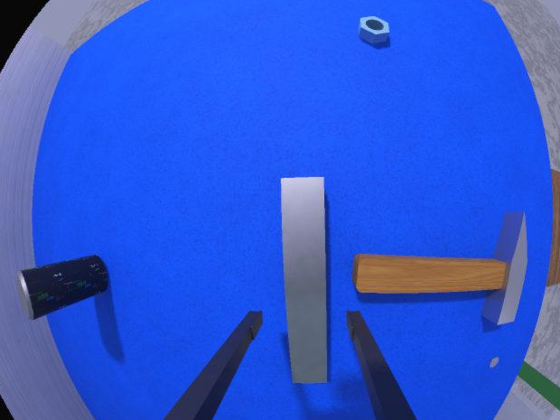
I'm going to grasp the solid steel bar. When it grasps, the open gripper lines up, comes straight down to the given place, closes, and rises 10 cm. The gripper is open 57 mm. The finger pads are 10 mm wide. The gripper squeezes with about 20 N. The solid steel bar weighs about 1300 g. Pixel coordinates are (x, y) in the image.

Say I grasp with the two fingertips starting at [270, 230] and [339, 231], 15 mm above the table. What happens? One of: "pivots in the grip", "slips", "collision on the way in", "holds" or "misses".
pivots in the grip
